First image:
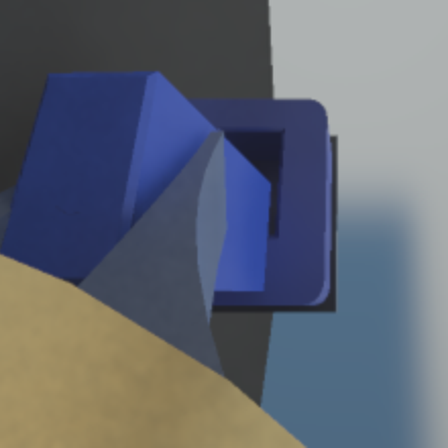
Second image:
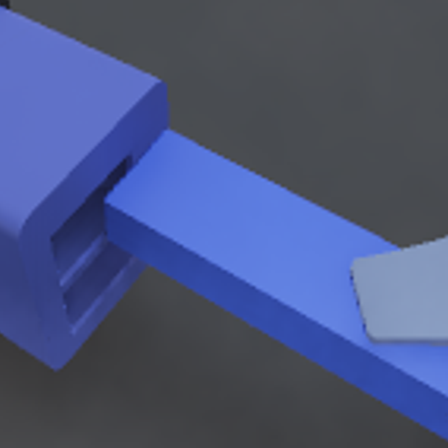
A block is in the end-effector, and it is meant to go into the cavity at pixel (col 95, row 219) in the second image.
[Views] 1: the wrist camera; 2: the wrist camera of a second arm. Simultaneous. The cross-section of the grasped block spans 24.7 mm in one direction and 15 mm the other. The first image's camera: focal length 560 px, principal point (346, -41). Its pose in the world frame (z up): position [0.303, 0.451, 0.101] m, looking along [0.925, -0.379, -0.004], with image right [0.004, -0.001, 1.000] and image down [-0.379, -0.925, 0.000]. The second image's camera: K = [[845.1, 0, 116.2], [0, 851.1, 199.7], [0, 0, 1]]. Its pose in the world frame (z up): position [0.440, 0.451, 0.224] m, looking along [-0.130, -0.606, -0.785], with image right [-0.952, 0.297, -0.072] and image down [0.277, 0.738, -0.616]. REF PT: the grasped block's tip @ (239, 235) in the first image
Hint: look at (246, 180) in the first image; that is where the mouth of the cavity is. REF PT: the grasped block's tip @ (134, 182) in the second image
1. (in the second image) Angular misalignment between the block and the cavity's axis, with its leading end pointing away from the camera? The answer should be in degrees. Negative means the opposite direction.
-2.9

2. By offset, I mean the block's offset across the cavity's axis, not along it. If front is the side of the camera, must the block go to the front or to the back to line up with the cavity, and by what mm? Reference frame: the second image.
To the front, 7.4 mm.

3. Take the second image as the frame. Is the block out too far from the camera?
Yes

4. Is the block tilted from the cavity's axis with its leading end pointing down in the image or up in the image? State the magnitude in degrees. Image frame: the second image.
up, 0.7°

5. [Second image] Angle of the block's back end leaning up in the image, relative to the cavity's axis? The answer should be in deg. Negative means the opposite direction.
-0.7

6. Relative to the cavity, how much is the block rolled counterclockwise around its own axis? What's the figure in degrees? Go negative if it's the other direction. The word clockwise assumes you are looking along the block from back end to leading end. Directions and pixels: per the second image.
0.0

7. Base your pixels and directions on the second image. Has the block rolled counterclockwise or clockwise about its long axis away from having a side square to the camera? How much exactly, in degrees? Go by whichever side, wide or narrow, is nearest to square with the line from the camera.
clockwise, 31.9°

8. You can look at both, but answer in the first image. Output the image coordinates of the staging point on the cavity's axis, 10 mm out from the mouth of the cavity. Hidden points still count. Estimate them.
(240, 173)

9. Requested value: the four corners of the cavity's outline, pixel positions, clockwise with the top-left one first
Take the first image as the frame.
(221, 130), (281, 130), (274, 235), (209, 234)

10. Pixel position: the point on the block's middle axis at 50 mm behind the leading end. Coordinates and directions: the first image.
(179, 210)

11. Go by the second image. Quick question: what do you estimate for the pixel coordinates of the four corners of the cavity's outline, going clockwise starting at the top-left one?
(128, 156), (133, 203), (63, 282), (53, 238)

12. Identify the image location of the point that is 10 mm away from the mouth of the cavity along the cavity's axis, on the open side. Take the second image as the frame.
(132, 239)

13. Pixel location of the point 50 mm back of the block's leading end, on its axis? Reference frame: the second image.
(330, 290)

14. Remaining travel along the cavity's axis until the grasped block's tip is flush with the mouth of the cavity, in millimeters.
0.6 mm

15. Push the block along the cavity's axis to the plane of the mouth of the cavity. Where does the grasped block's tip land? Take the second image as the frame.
(131, 181)

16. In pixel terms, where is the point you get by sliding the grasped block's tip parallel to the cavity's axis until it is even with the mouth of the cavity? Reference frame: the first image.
(239, 235)

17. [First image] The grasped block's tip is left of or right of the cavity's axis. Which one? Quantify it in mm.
left, 0.6 mm
